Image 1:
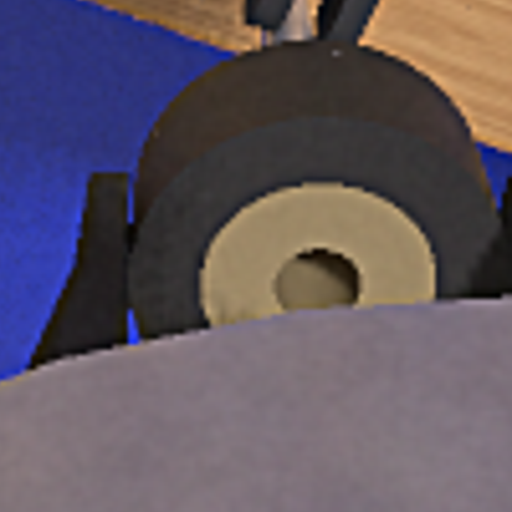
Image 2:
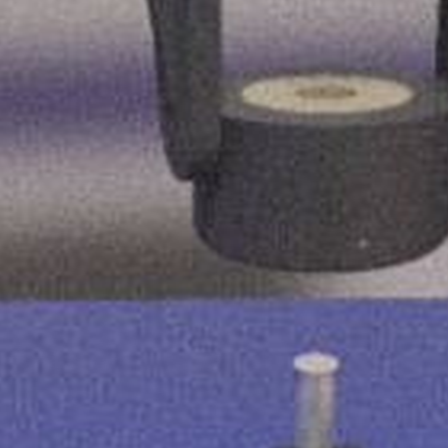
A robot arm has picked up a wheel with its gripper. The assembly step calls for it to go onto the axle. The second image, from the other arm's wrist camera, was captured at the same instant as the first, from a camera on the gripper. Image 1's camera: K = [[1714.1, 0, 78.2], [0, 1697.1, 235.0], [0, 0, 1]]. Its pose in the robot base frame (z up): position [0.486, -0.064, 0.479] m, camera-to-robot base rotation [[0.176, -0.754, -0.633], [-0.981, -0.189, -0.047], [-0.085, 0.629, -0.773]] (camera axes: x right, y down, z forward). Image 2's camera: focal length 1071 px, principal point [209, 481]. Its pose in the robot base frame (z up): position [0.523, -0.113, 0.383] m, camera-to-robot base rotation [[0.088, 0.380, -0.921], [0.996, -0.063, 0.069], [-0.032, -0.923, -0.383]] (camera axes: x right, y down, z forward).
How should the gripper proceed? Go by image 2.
It's lined up and straight, so guide it straight on.
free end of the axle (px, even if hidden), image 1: [295, 107]
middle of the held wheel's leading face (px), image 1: [306, 193]
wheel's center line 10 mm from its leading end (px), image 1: [313, 252]
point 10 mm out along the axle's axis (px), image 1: [301, 156]
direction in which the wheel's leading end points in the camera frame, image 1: [0.06, -0.50, 0.86]
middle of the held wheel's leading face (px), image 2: [320, 230]
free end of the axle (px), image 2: [315, 363]
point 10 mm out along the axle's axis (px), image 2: [318, 286]
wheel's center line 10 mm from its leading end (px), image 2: [324, 142]
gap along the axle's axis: 16.9 mm
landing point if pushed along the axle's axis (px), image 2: [315, 363]
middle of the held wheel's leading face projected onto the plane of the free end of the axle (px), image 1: [295, 107]

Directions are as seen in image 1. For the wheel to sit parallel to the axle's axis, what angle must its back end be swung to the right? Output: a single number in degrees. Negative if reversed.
0.0
